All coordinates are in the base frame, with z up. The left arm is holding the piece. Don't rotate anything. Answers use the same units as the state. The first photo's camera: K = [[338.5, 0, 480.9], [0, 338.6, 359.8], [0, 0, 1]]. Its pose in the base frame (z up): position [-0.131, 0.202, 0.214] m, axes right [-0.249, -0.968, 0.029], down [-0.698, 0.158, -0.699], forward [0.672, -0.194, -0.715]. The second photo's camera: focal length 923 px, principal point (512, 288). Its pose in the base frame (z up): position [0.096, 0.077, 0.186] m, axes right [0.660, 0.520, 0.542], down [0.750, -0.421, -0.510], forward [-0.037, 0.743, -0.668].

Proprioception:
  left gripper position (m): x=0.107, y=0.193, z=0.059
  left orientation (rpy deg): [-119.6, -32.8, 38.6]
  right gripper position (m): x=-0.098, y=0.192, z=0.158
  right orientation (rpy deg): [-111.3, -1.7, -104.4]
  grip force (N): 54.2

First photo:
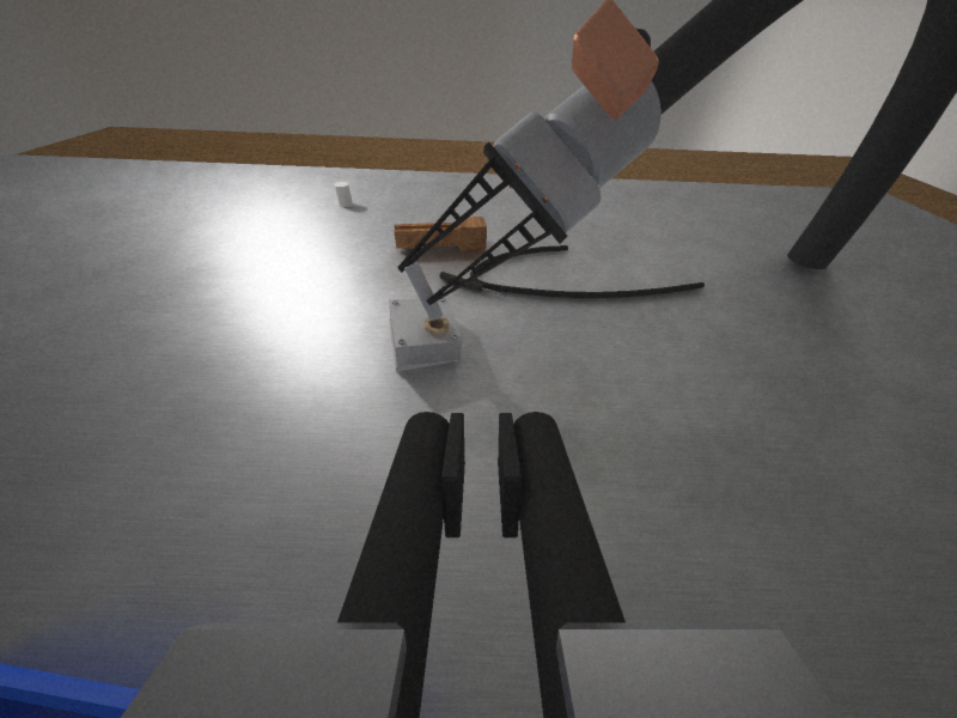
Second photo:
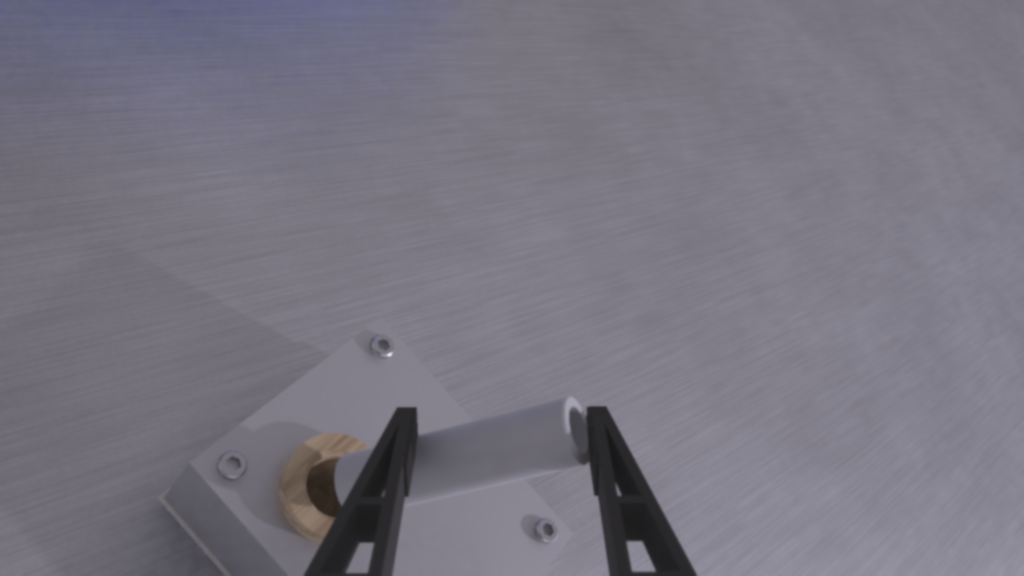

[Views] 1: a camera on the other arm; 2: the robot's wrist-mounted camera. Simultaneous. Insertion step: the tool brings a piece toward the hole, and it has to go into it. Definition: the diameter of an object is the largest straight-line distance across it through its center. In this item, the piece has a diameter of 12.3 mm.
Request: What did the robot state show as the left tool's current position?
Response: x=0.107, y=0.193, z=0.059
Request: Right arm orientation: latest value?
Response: [-111.3, -1.7, -104.4]
